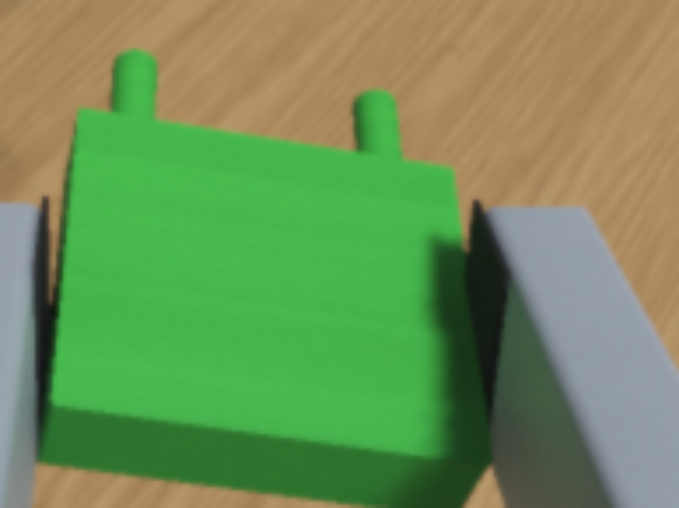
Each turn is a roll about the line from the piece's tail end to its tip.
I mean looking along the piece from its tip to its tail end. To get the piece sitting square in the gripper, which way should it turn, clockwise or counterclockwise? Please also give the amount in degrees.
10° clockwise
